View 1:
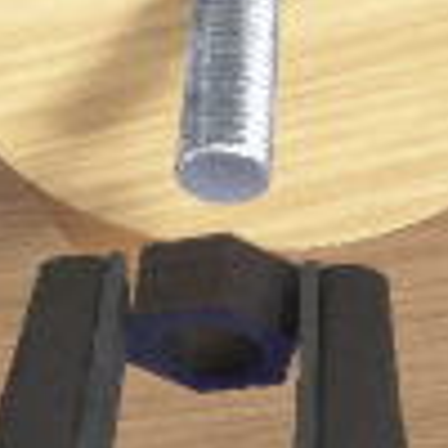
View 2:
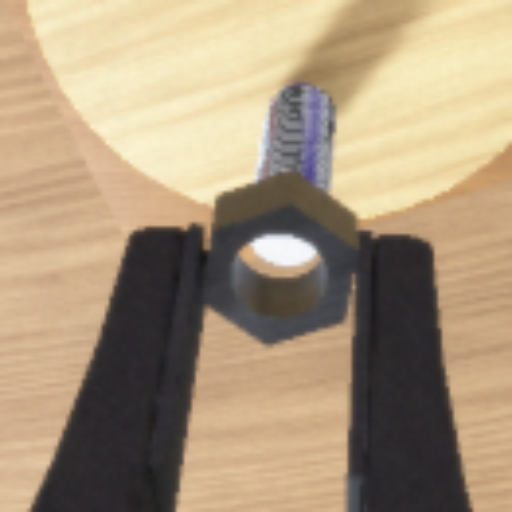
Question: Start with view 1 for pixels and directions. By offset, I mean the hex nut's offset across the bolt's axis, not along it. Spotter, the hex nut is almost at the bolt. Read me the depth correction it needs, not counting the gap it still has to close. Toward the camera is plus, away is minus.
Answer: +5.0 mm
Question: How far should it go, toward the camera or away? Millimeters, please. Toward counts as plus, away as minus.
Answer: +5.0 mm
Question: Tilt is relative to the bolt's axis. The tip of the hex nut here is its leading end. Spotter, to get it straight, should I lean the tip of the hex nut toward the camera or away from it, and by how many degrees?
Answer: Away from the camera, 3°
